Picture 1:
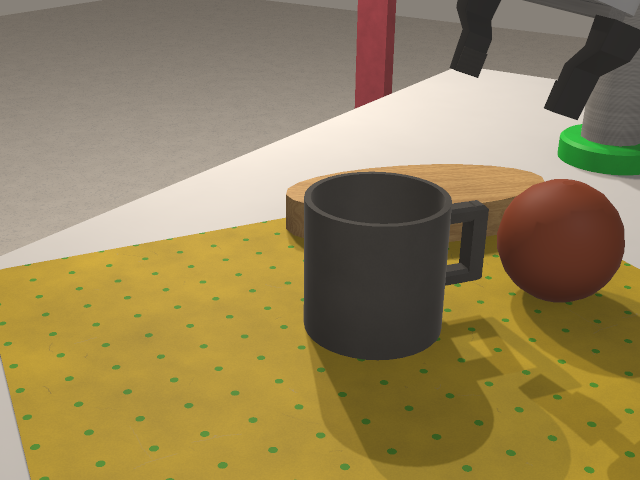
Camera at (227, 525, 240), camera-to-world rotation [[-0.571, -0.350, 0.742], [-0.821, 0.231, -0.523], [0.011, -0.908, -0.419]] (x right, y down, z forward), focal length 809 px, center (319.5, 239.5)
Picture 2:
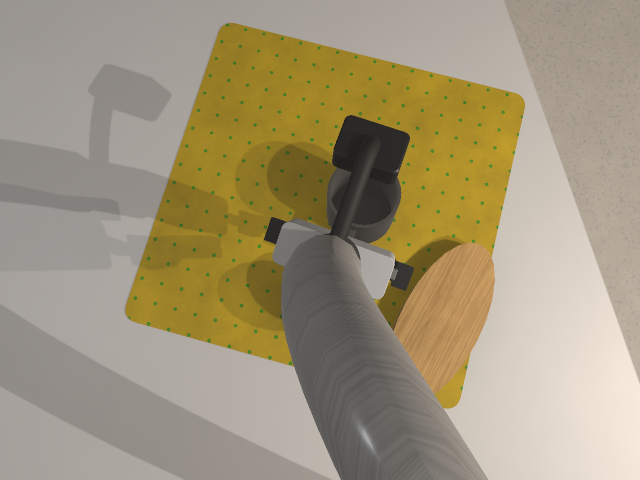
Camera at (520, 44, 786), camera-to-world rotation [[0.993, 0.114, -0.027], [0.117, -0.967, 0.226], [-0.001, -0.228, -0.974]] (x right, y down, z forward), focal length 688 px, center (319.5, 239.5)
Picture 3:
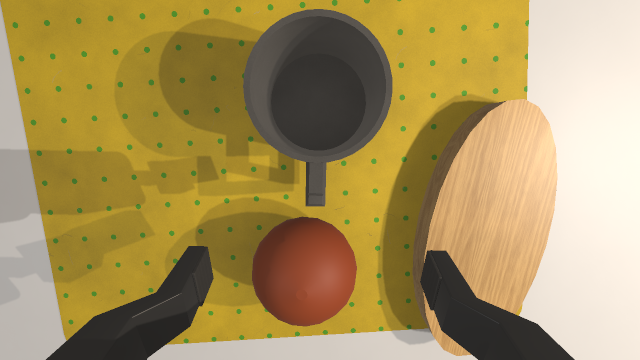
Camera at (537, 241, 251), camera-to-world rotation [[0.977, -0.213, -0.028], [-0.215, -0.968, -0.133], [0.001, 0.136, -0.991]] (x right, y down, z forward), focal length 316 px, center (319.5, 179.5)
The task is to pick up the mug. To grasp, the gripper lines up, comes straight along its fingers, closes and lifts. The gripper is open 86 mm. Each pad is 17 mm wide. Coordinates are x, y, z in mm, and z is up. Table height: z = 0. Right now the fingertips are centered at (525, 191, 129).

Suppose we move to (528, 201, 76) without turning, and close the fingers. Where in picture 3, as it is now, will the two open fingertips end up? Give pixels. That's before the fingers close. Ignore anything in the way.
(243, 209) and (394, 212)

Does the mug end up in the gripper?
No

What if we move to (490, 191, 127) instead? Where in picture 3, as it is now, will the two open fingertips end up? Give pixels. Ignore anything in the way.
(132, 278) and (339, 281)

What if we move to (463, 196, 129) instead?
(62, 282) and (272, 286)

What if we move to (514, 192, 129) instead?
(184, 267) and (396, 270)

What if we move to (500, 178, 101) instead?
(188, 275) and (360, 278)

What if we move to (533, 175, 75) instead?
(263, 249) and (411, 251)

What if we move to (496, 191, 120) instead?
(152, 268) and (350, 272)

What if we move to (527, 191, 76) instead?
(245, 225) and (396, 228)

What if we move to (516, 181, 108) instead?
(214, 269) and (394, 272)
